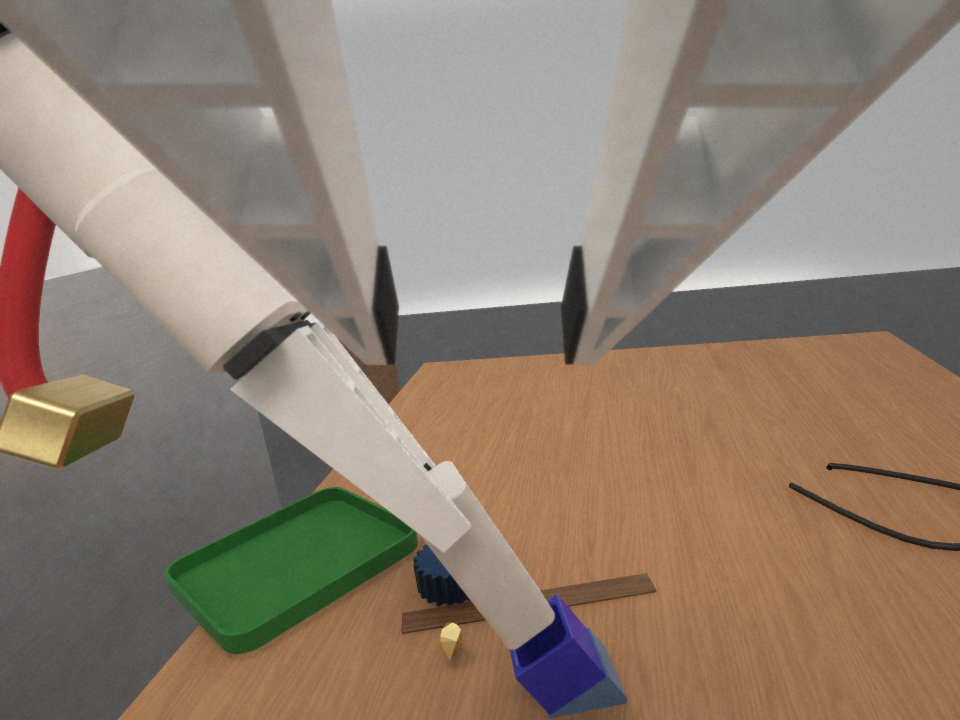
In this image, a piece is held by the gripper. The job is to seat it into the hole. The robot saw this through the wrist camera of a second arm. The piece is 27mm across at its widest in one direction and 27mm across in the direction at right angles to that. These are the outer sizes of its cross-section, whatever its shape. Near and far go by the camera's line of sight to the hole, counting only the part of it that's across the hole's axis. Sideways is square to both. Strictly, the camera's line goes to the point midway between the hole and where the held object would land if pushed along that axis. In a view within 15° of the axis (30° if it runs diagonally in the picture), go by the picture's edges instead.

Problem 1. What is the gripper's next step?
Tilt the piece's back end 4° left and 12° farther from the camera, pivoting on its leading end. Turn it 9° clockwise, as seen from its back end. Shift the piece 1 mm farther from the camera. Then slide it straight in.
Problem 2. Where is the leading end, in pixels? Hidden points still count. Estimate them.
[523, 616]
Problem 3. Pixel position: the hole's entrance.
[537, 633]
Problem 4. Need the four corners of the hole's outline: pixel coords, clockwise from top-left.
[510, 630], [553, 600], [566, 637], [519, 669]
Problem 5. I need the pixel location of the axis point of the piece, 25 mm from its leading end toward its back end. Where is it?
[500, 585]
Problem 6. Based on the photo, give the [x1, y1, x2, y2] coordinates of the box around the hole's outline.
[510, 600, 566, 669]
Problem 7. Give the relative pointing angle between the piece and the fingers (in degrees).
20
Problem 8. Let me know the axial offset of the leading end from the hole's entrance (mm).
13
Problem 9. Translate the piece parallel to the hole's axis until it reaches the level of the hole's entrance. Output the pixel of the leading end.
[538, 634]
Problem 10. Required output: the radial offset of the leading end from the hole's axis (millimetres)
1
